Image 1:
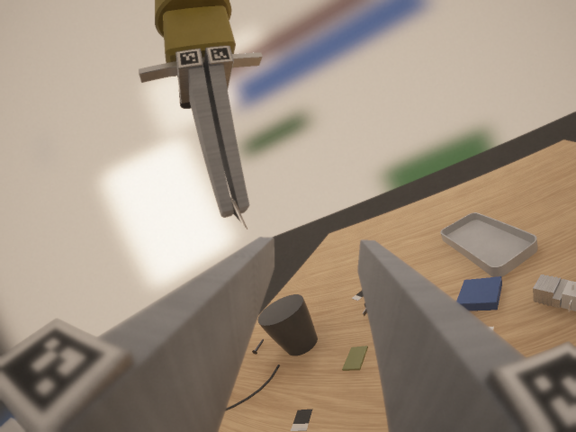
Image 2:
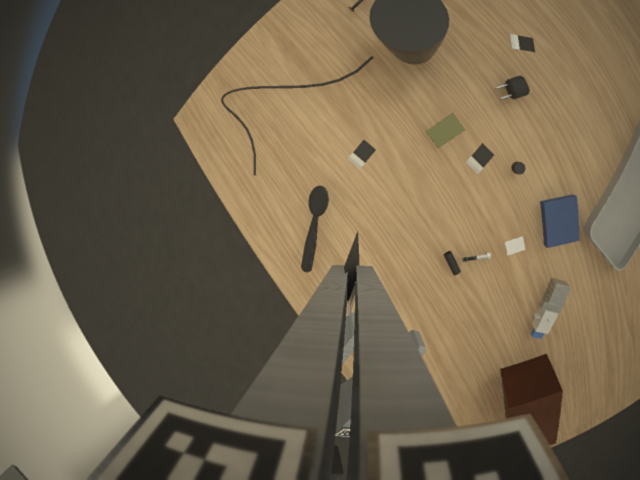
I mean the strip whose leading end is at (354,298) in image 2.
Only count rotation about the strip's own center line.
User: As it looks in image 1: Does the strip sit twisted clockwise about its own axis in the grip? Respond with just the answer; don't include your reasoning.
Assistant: No
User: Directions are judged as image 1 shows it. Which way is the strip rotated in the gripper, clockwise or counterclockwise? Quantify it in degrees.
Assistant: Counterclockwise, 13 degrees
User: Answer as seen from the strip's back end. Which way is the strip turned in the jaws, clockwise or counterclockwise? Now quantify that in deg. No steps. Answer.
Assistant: Clockwise, 13 degrees
